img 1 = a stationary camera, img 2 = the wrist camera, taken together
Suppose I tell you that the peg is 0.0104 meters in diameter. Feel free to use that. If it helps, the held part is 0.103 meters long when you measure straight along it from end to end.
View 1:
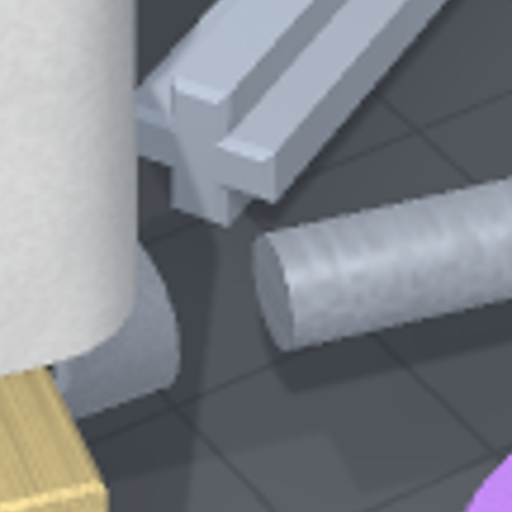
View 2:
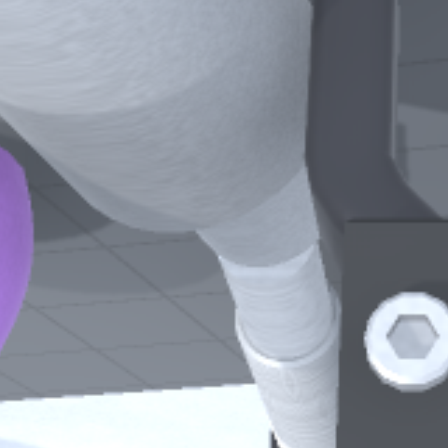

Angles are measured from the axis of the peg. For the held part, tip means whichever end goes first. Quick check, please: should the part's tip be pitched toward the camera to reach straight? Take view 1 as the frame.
Yes
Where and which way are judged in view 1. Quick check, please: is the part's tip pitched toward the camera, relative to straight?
No
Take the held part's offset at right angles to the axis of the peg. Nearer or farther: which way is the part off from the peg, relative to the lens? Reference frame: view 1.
Farther
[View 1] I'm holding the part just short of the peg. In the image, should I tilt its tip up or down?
Down
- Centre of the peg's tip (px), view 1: x=273, y=292
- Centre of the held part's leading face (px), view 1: x=142, y=307
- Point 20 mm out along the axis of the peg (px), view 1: x=55, y=342
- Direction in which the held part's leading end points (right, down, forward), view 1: [0.87, -0.32, 0.36]
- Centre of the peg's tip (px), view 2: x=265, y=236
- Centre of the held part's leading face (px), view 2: x=267, y=197
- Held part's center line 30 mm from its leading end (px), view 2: x=166, y=58
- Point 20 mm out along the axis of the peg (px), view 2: x=242, y=157
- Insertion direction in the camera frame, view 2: [0.00, 0.51, 0.86]
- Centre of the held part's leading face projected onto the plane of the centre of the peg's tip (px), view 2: x=278, y=240
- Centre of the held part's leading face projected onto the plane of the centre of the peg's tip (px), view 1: x=267, y=278
